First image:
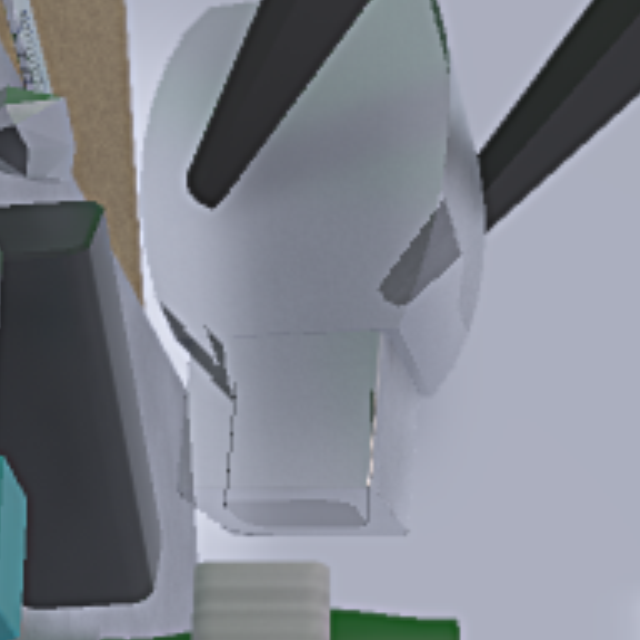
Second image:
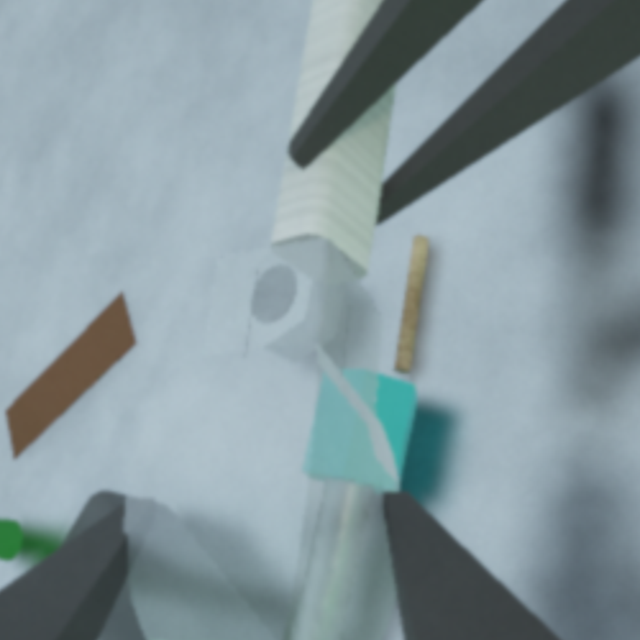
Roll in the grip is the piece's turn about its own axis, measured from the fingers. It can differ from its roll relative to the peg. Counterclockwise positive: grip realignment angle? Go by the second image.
-22°

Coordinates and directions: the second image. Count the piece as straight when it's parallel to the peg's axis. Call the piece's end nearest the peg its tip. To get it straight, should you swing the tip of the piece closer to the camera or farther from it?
closer

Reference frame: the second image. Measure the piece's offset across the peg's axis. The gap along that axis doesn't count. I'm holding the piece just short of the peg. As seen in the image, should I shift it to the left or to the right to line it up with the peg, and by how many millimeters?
To the right, 2.2 mm

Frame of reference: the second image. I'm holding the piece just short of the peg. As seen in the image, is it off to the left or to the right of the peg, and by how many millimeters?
To the left, 2.2 mm

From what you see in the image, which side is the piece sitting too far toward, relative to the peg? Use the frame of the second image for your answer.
The left

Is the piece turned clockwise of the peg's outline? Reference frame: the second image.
Yes.

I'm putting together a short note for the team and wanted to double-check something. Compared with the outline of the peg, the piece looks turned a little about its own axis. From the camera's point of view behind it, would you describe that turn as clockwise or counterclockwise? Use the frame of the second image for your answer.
Clockwise

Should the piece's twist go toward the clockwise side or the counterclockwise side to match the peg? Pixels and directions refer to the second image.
counterclockwise

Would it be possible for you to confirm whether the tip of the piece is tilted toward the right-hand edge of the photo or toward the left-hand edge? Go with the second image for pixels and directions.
It is tilted toward the left-hand edge.

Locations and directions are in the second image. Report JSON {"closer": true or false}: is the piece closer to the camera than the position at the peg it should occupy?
{"closer": true}

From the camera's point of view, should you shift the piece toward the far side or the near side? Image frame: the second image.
The far side
